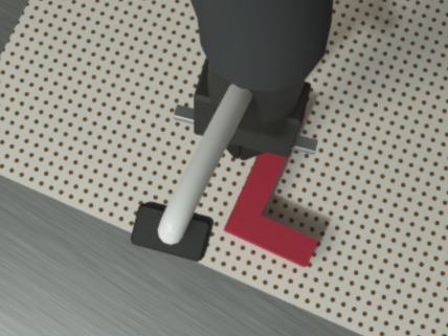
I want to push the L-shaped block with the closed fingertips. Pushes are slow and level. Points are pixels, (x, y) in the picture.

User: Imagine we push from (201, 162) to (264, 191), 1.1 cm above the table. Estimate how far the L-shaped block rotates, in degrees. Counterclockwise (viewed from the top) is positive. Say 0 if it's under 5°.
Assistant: 0
